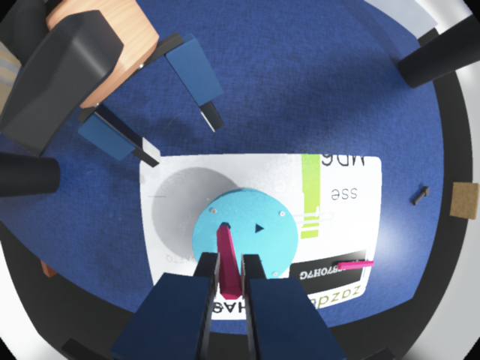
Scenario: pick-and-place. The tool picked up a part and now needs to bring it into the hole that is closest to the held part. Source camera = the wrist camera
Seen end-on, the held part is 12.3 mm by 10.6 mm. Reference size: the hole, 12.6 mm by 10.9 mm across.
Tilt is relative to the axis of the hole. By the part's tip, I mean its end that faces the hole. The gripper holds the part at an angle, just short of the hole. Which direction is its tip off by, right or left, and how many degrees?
Left, 7 degrees
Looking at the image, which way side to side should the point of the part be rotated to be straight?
Right
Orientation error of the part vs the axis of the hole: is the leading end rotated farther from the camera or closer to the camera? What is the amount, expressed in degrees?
Closer, 6 deg
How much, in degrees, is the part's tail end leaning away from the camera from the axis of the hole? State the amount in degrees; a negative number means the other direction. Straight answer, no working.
6
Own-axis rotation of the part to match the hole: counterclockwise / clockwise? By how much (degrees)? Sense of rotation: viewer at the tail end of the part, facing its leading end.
Clockwise, 1 deg
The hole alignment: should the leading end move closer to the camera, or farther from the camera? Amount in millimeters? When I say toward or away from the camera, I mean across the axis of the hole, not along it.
Farther, 4.8 mm
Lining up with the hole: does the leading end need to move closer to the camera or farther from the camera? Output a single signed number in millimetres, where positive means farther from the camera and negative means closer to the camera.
4.8
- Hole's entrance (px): (224, 227)
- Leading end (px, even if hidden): (223, 231)
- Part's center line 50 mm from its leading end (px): (227, 264)
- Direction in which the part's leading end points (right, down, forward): [-0.14, -0.15, 0.98]
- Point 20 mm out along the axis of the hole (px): (223, 233)
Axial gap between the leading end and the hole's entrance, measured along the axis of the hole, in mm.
Hard to tell at this size: about 17 to 36 mm. A closer look would settle it.
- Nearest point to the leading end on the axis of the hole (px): (223, 236)
